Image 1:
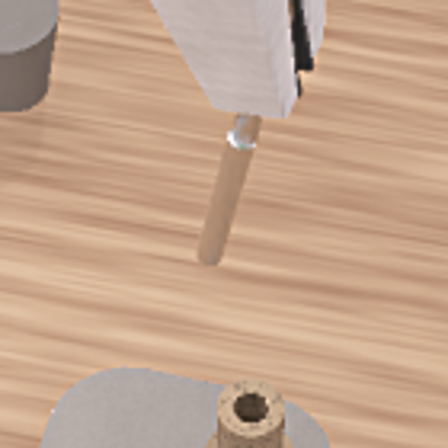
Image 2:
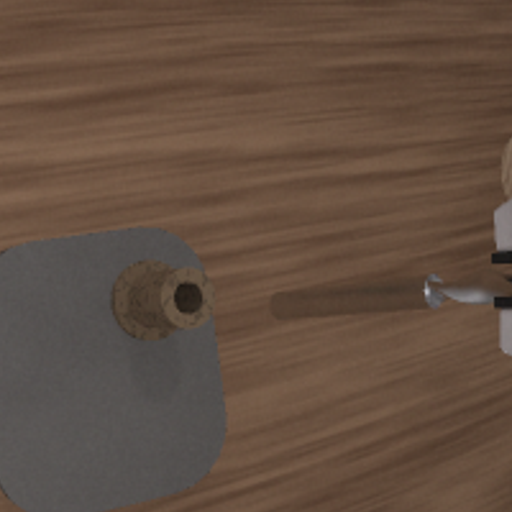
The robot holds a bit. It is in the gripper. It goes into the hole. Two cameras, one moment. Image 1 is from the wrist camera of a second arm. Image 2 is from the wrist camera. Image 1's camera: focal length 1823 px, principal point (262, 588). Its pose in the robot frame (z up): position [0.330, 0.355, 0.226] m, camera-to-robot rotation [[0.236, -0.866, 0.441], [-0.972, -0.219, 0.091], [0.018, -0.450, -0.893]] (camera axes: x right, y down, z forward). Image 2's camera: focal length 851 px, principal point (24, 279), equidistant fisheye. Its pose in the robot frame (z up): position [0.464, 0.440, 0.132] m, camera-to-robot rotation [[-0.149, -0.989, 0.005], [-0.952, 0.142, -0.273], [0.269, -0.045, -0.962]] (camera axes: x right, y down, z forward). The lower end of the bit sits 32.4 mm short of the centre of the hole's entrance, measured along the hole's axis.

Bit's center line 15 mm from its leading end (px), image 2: (379, 296)
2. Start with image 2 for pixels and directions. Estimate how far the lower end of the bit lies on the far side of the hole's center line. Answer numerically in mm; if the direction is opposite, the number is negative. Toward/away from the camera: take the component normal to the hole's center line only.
-5.1
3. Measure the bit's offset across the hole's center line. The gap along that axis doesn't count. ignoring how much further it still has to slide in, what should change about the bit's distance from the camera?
make it farther
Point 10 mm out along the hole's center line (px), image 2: (221, 296)
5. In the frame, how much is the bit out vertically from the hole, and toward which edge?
1.5 mm, toward the bottom edge
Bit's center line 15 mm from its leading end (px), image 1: (231, 177)
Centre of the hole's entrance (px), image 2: (189, 298)
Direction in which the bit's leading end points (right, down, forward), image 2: [-0.43, 0.08, 0.90]
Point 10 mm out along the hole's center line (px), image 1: (252, 365)
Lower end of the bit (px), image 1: (209, 256)
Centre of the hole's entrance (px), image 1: (251, 407)
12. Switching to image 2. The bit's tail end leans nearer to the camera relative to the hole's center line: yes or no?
No
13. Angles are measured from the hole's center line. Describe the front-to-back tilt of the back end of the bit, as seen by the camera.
Leaning away from the camera
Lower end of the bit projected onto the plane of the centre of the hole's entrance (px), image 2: (158, 309)
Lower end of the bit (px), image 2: (278, 306)
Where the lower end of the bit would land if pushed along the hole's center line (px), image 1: (211, 404)
